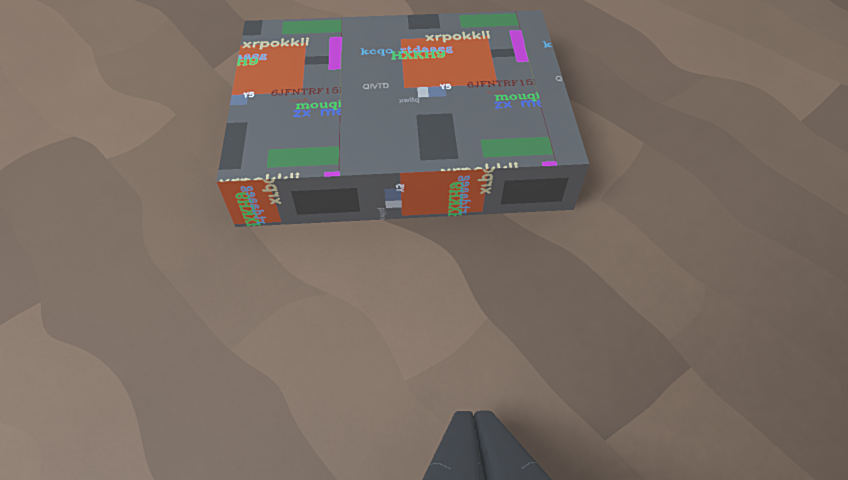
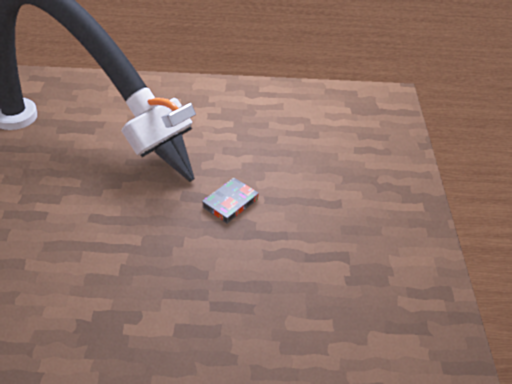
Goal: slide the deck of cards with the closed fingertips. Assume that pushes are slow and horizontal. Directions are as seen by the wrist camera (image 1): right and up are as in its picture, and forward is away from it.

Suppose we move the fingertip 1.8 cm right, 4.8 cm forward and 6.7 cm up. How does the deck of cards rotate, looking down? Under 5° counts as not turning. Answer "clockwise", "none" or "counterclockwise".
counterclockwise

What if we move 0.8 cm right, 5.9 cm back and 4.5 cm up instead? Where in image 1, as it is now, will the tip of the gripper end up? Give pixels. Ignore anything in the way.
(612, 151)

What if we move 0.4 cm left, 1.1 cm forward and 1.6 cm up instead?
(450, 345)

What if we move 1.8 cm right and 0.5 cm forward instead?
(562, 431)
